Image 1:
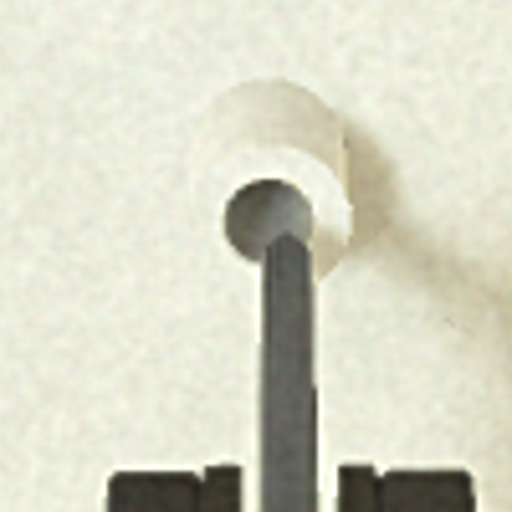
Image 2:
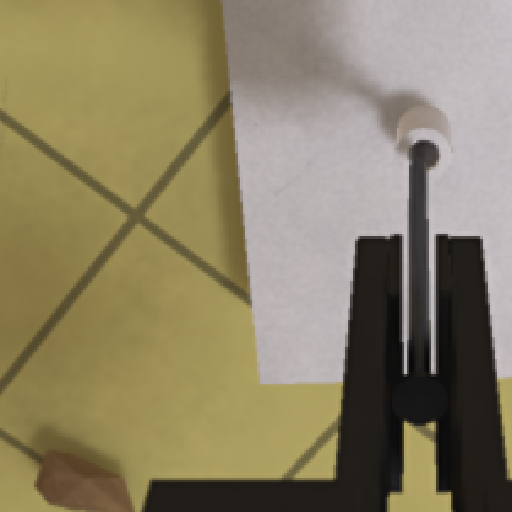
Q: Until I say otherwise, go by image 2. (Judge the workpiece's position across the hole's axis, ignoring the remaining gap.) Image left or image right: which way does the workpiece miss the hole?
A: Image left
